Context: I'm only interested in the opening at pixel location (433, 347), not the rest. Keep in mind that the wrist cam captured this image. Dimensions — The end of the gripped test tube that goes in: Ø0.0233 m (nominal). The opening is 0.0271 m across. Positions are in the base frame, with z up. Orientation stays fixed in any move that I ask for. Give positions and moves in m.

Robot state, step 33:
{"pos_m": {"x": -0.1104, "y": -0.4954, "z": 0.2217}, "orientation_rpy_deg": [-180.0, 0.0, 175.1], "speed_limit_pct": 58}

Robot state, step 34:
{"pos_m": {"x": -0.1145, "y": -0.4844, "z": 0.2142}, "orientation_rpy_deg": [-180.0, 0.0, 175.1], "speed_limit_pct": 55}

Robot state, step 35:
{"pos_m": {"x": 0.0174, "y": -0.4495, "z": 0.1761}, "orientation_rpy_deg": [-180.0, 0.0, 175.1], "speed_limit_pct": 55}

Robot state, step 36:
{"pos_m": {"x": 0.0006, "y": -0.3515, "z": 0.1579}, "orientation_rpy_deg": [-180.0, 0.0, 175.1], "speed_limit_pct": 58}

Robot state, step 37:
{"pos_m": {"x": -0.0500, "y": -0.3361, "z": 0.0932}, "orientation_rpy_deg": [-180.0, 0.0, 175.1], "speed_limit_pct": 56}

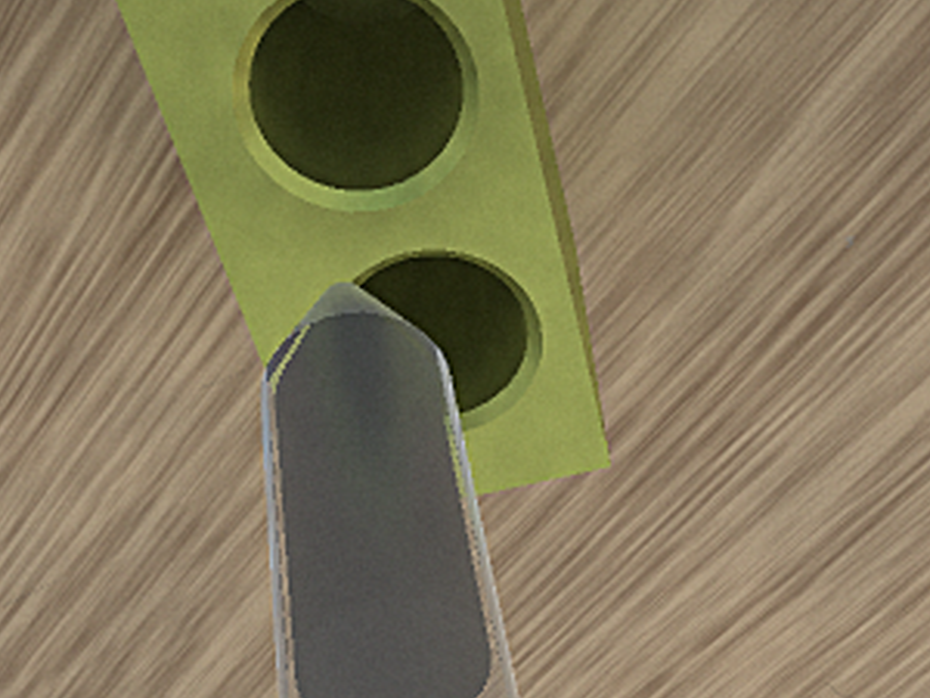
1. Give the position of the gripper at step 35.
{"x": 0.0174, "y": -0.4495, "z": 0.1761}
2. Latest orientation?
[-180.0, 0.0, 175.1]
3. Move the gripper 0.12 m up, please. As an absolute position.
{"x": -0.0500, "y": -0.3361, "z": 0.2132}
